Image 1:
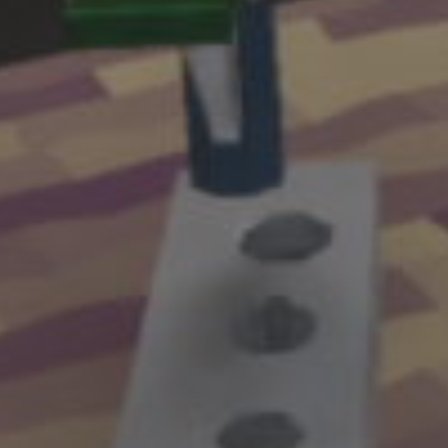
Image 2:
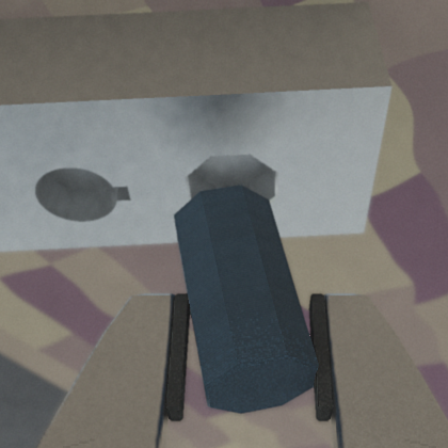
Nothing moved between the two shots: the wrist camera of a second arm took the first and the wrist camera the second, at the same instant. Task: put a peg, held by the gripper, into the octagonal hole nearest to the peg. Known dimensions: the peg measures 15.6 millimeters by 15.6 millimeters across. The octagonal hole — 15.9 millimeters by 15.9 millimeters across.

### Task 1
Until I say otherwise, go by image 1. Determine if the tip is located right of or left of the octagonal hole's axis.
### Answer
left
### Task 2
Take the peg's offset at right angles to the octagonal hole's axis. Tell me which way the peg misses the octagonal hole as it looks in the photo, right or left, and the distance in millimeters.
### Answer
Left, 6.9 millimeters
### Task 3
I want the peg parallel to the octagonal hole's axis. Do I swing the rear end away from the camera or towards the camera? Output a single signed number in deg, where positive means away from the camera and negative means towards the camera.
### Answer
-9
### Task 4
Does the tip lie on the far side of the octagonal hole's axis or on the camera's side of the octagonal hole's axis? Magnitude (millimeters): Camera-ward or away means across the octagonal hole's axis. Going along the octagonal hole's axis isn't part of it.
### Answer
1.0 mm to the camera's side
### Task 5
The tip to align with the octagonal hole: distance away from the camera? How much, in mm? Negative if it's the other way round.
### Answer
1.0
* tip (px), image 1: (239, 181)
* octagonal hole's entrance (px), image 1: (285, 237)
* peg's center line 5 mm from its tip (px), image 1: (237, 154)
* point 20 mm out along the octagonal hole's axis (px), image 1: (275, 137)
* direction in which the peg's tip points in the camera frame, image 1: [0.03, 0.95, 0.30]
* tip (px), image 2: (222, 218)
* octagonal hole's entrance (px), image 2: (232, 188)
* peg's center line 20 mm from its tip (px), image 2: (246, 320)
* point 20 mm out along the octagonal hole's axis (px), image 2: (236, 276)
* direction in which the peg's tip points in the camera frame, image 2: [-0.20, -0.79, 0.58]
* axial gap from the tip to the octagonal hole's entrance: 12.8 mm
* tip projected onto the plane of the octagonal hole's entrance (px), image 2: (220, 162)
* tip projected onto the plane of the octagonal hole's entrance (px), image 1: (246, 244)
